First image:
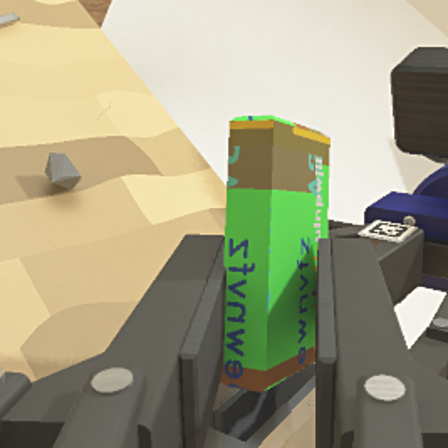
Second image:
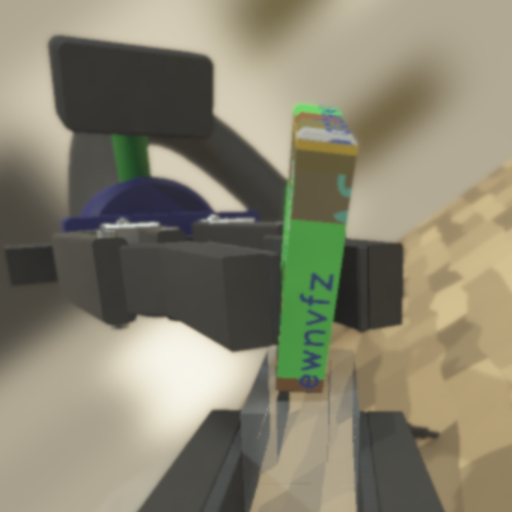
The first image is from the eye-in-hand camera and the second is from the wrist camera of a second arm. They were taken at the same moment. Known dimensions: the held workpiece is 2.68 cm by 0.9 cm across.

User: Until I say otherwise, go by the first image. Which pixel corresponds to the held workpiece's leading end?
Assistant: (276, 372)

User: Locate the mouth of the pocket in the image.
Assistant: (266, 392)

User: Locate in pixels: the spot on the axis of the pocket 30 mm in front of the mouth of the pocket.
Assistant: (265, 247)

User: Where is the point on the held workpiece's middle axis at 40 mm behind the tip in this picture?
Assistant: (283, 165)

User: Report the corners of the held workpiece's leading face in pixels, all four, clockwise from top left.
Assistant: (226, 386), (287, 356), (318, 360), (262, 392)

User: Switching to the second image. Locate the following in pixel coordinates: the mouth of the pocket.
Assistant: (306, 376)

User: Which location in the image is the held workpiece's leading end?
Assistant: (296, 356)

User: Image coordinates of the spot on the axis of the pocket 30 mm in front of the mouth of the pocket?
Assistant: (304, 236)

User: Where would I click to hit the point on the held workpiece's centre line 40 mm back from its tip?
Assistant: (317, 166)

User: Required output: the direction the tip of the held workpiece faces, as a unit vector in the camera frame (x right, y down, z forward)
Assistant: [-0.12, 0.84, 0.53]

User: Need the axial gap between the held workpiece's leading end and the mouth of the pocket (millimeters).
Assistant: 4.7 mm

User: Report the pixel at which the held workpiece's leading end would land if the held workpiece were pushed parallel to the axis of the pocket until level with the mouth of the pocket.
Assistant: (297, 377)

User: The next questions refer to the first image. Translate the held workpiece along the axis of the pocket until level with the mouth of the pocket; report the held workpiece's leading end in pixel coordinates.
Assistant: (276, 393)

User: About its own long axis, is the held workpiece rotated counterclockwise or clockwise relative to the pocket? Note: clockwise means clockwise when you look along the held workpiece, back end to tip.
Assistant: counterclockwise

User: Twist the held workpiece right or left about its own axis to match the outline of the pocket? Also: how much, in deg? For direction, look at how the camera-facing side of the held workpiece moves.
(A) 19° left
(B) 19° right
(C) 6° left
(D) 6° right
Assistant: C

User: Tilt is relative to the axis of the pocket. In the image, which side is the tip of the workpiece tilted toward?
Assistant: Left

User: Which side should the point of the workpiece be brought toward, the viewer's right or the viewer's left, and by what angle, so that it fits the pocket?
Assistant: The viewer's right, 2°

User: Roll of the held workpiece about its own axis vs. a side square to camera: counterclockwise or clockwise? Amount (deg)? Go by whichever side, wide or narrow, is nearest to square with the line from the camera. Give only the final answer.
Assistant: clockwise, 26°

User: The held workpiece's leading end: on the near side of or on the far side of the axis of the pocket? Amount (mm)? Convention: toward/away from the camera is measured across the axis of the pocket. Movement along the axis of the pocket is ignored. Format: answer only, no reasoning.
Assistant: near side, 0.5 mm

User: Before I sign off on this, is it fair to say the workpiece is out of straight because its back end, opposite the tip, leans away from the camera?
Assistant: Yes

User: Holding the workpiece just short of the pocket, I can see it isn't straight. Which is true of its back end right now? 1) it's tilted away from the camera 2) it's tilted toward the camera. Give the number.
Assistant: 1

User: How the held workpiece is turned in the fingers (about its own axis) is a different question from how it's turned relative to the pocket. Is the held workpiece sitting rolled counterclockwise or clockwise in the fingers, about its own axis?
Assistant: clockwise
